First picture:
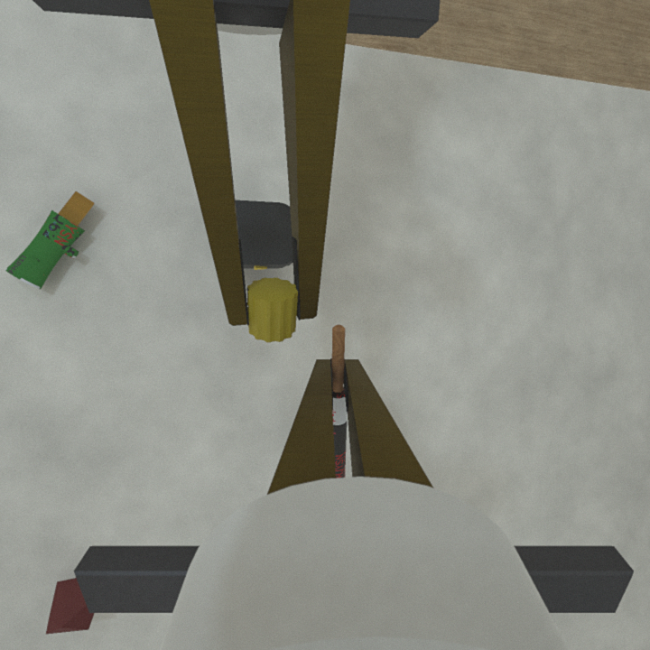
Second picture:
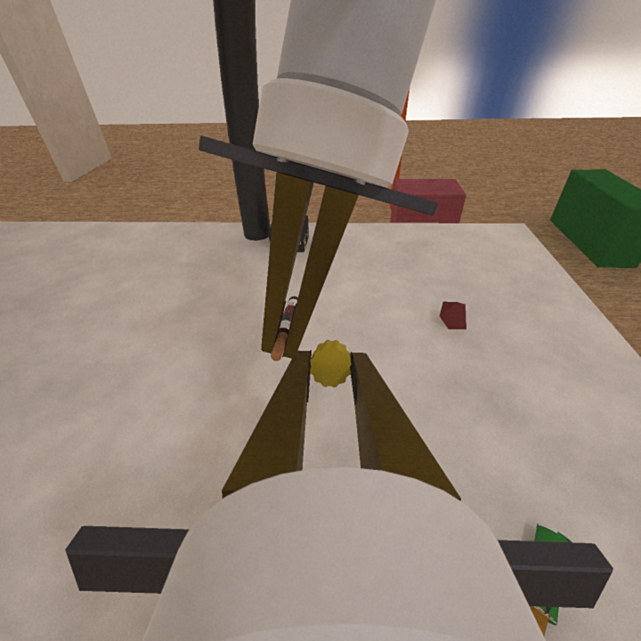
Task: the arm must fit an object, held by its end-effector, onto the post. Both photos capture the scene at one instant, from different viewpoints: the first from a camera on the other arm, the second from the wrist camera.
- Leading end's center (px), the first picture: (272, 328)
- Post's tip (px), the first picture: (338, 326)
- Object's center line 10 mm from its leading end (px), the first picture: (272, 305)
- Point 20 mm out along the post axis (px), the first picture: (339, 278)
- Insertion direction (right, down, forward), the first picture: [0.00, 0.90, 0.44]
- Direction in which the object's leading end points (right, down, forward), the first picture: [-0.10, 0.82, 0.56]
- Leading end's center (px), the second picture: (331, 357)
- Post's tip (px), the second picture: (275, 356)
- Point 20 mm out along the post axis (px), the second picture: (269, 374)
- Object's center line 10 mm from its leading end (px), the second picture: (330, 363)
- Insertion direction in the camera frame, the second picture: [0.00, -0.28, 0.96]
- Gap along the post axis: 2.8 mm
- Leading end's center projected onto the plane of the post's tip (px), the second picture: (331, 355)
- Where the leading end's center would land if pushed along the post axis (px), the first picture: (272, 334)

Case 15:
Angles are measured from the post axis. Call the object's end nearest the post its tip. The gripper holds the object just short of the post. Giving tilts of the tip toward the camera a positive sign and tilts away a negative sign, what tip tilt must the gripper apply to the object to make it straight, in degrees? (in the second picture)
+8°

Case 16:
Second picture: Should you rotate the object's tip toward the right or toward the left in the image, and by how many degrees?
Toward the left, 5°

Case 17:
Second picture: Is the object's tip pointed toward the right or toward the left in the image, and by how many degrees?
Toward the right, 5°

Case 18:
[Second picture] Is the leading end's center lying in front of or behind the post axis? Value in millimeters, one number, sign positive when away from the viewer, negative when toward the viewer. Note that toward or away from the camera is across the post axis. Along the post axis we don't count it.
-4.3

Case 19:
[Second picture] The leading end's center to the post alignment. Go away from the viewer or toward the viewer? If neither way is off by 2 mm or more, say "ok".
Away

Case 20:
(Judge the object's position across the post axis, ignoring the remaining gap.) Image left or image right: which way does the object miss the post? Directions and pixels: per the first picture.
Image left

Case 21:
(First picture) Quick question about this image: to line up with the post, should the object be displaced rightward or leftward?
It should be displaced rightward.
